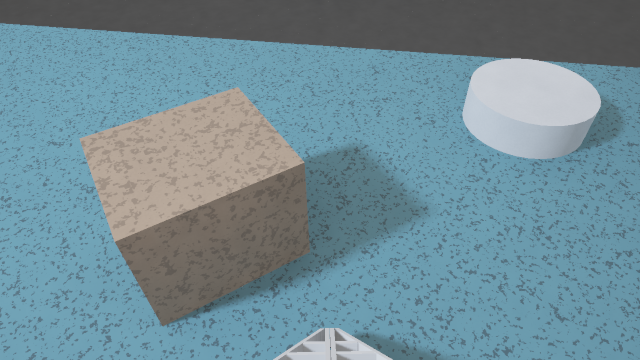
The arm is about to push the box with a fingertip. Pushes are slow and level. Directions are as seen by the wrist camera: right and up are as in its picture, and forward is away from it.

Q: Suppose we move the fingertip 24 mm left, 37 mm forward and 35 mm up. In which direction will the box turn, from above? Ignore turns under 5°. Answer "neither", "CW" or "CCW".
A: CCW

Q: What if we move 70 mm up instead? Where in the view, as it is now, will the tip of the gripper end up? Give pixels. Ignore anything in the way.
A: (329, 142)

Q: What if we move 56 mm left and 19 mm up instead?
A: (174, 283)

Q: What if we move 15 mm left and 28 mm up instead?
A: (288, 259)

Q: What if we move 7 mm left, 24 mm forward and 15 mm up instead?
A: (312, 280)
